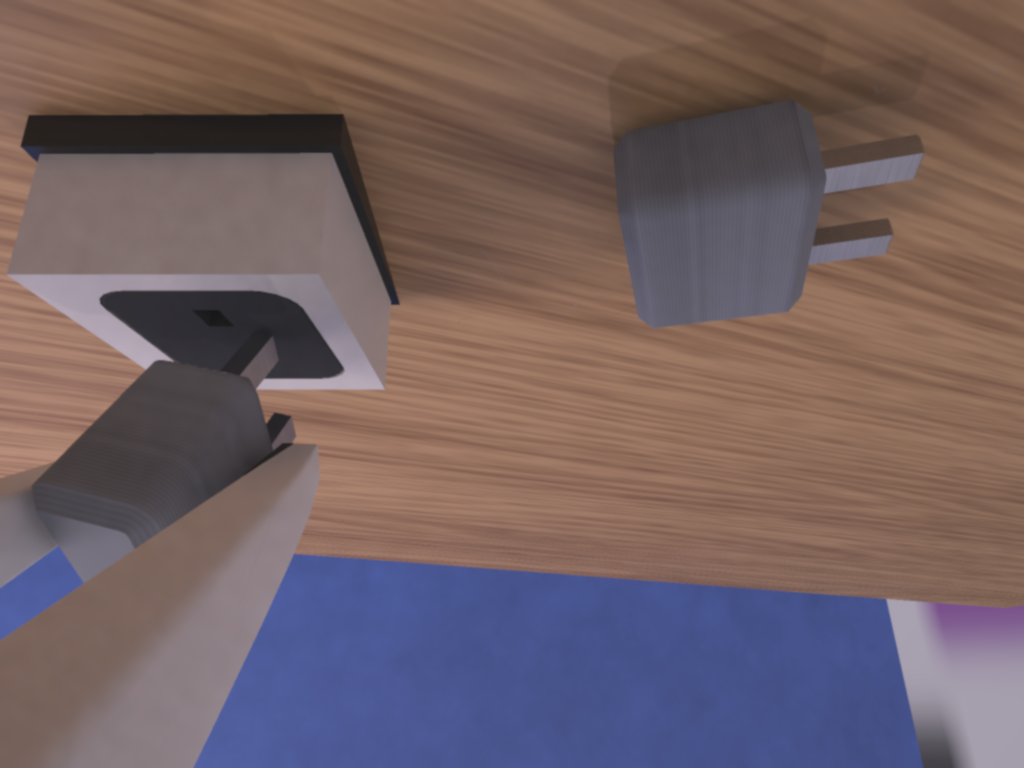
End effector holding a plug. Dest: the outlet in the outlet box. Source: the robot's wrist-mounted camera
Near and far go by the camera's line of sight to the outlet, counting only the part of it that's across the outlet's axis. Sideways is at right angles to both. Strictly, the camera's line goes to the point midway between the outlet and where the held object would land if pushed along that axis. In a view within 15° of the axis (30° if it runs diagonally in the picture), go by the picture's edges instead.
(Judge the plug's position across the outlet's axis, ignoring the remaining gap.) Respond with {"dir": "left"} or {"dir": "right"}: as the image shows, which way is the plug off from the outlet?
{"dir": "right"}
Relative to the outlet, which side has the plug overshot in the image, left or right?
Right
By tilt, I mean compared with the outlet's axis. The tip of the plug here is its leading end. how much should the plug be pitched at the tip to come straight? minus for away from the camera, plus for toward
+22.5°
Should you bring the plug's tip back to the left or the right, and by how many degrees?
The left, 23.1°
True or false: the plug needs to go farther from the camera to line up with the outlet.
False
